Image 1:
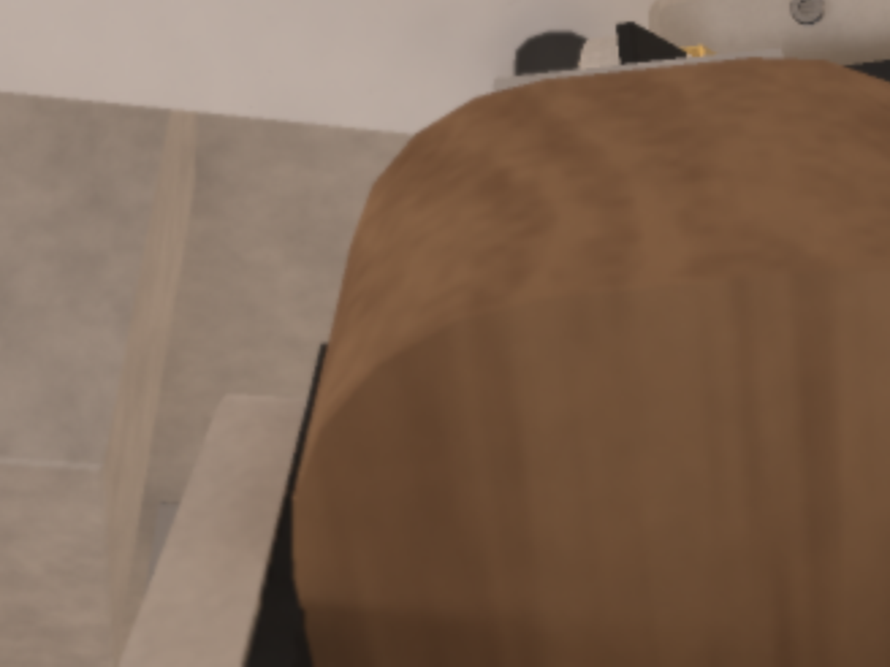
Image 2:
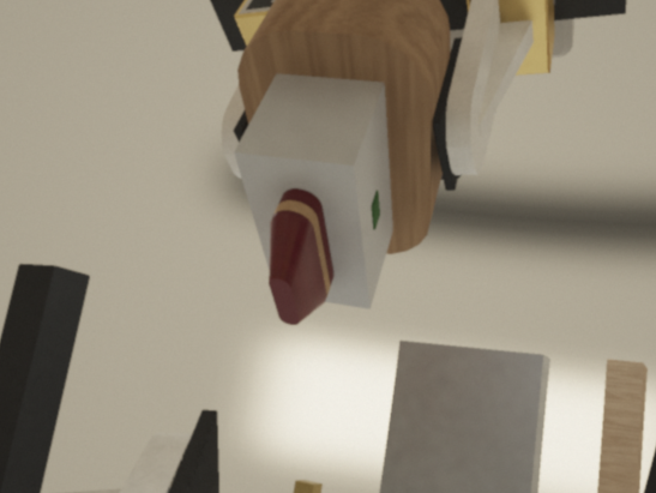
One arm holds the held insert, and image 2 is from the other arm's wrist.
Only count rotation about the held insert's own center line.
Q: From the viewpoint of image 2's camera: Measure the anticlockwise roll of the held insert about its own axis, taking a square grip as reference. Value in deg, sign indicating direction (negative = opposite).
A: -10
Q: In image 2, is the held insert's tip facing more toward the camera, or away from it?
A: toward
